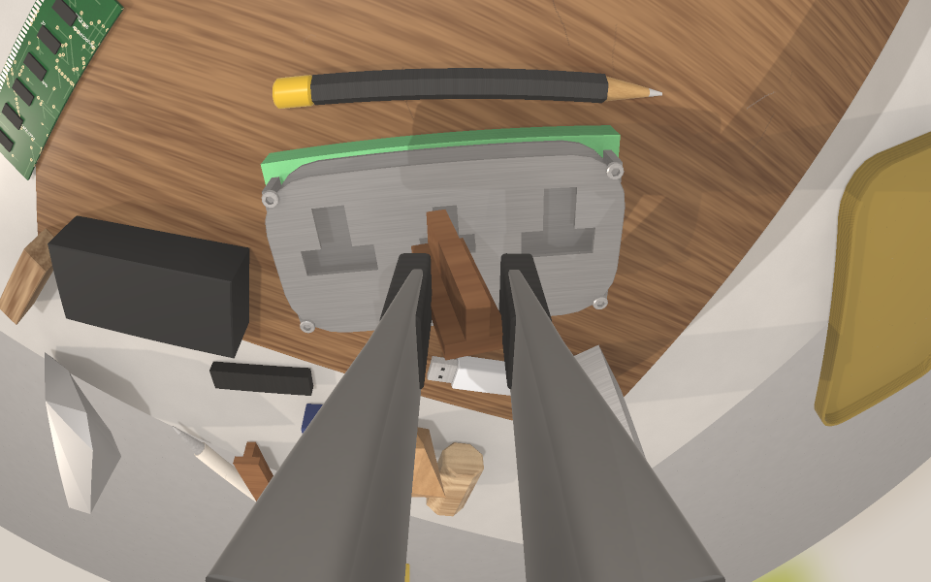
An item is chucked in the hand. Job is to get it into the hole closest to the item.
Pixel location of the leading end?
x=436, y=233

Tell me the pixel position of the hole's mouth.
x=446, y=231

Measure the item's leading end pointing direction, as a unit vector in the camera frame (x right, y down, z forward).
[-0.27, -0.61, 0.74]

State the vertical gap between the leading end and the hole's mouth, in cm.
1.1 cm

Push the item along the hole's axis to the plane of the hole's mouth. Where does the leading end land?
x=436, y=217

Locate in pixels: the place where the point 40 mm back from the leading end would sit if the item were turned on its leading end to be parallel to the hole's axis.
x=438, y=315

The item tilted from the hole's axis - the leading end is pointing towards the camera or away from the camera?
towards

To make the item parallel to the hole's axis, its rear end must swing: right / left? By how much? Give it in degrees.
left, 12.0 deg

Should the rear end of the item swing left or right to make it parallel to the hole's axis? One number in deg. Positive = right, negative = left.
-12.0

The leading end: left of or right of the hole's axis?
left

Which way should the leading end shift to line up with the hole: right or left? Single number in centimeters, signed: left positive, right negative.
-0.3

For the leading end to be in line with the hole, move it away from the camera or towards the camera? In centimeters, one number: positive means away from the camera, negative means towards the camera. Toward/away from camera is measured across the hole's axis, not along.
0.5

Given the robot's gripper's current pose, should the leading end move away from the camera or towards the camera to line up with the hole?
away

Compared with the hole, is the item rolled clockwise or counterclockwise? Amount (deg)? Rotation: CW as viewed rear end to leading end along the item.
clockwise, 2.5 deg

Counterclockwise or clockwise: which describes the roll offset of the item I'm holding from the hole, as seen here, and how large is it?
Clockwise, 2.5°.
